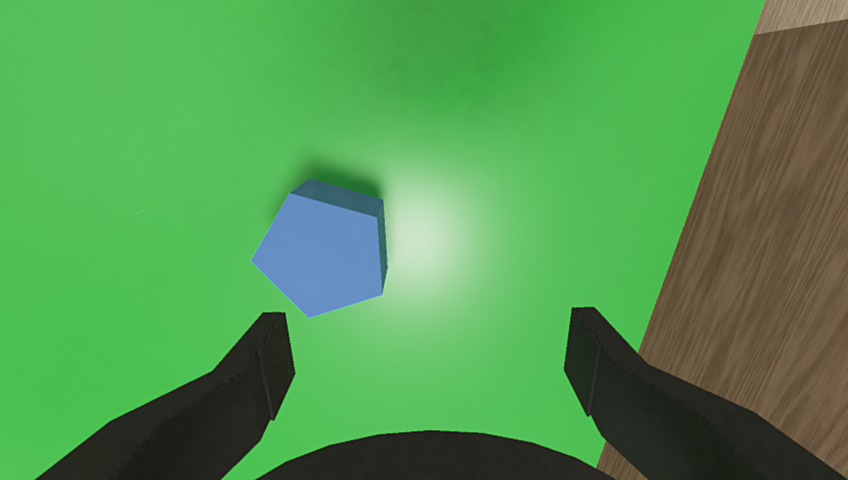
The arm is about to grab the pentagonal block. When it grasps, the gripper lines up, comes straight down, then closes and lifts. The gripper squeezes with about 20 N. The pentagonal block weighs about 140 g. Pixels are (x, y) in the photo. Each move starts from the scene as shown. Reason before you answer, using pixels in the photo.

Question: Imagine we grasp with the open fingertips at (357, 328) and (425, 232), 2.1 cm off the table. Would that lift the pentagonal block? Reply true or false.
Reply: Way in: clear.
The fingers overlap it by 1.8 cm from their tips.
They meet a corner or a slope.
That's too steep for friction to hold.
Answer: false

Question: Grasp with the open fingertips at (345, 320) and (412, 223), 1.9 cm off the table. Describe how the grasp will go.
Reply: Way in: clear.
The fingers overlap it by 2.0 cm from their tips.
They meet a corner or a slope.
That's too steep for friction to hold.
Answer: It slips out as the fingers close.

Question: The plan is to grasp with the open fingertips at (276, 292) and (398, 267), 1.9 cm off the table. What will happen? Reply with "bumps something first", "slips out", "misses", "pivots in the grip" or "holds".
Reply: Way in: clear.
The fingers overlap it by 2.0 cm from their tips.
Width at the pads: 6.2 cm
Once gripped, the pads press on it about 20° from head-on.
Weight: about 140 g
Center of mass: (329, 246), 2.5 cm horizontally from the middle of where it's gripped
The pads can hold that.
Answer: holds

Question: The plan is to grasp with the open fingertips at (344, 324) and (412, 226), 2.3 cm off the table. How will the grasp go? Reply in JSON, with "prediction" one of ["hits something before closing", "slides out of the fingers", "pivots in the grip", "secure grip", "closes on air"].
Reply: Way in: clear.
The fingers overlap it by 1.5 cm from their tips.
They meet a corner or a slope.
That's too steep for friction to hold.
Answer: {"prediction": "slides out of the fingers"}

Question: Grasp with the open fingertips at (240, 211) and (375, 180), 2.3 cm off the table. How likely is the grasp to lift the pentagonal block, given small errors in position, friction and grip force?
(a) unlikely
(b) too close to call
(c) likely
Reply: Way in: clear.
The fingers overlap it by 1.5 cm from their tips.
They meet a corner or a slope.
That's too steep for friction to hold.
Answer: a

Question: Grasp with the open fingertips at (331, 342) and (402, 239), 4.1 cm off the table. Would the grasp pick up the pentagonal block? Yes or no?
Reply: Way in: clear.
Between the pads: nothing. They close 0.3 cm short of it.
Answer: No
